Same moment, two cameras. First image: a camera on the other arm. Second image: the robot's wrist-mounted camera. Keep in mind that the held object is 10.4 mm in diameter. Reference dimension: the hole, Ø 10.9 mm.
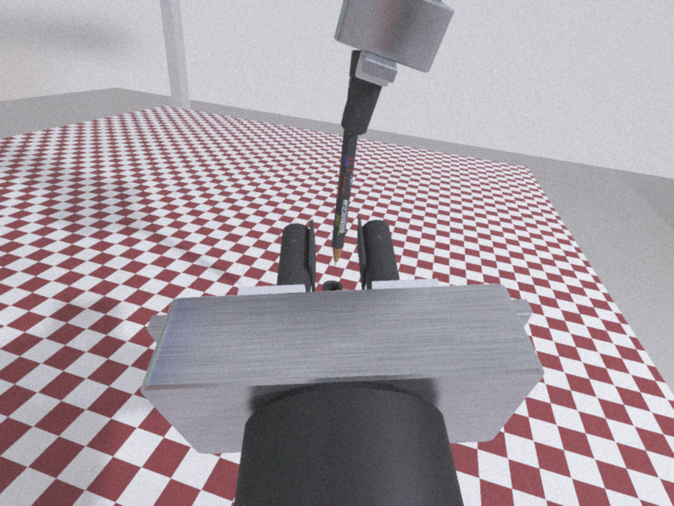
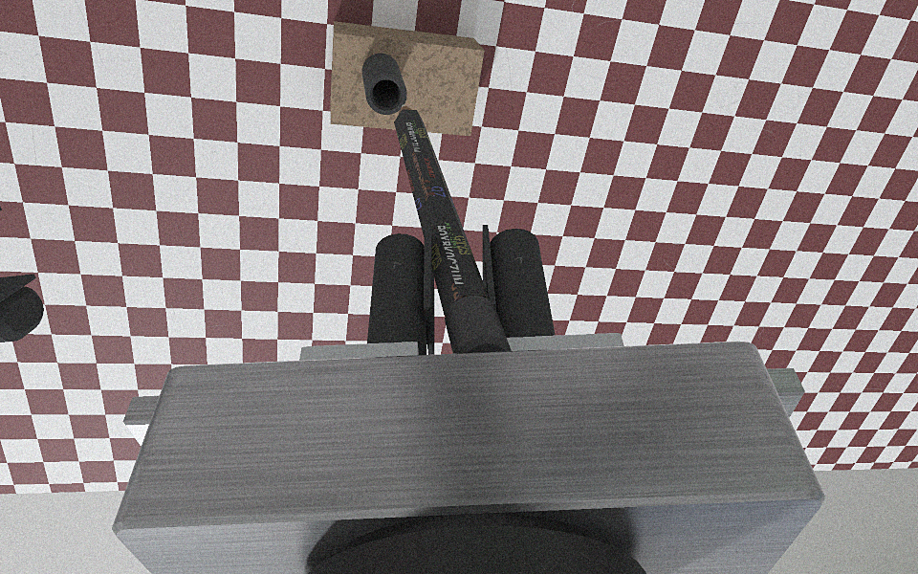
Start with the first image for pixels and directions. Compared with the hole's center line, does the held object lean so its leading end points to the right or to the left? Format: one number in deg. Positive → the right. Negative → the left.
0

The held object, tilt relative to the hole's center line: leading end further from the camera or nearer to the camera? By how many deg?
0°

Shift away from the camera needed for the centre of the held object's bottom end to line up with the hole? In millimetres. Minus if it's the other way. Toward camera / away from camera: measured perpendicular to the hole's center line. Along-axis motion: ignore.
-5.2

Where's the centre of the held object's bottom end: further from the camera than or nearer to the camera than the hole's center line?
further
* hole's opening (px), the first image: (332, 286)
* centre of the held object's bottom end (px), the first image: (335, 266)
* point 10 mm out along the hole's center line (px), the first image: (333, 275)
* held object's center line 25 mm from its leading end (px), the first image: (338, 238)
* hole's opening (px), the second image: (386, 94)
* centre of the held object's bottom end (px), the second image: (403, 106)
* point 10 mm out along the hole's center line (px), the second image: (388, 102)
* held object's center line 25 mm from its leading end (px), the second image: (410, 128)
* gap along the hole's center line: 15.6 mm
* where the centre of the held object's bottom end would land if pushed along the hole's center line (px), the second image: (399, 93)
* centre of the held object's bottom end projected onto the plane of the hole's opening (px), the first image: (333, 282)

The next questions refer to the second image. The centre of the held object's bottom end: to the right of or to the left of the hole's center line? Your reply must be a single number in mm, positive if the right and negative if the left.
5.0
